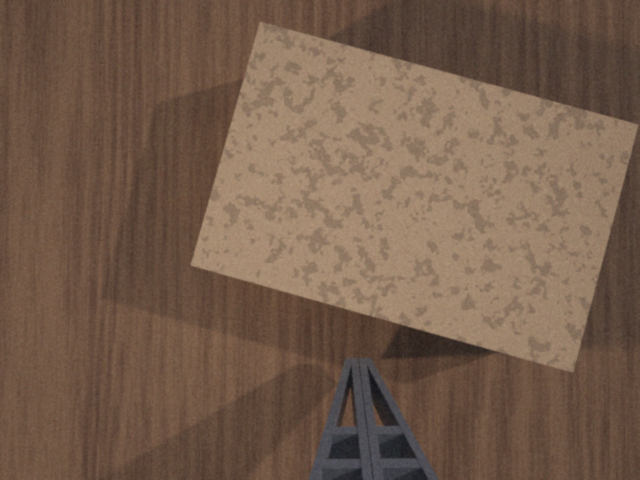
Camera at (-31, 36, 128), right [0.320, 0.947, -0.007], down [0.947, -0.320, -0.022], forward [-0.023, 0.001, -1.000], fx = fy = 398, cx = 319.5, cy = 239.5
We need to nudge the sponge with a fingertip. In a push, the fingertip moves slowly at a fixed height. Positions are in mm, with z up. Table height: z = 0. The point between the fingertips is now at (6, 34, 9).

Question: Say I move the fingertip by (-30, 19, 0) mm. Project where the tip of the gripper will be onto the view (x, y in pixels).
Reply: (385, 252)

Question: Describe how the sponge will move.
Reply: It slides along with almost no turn.
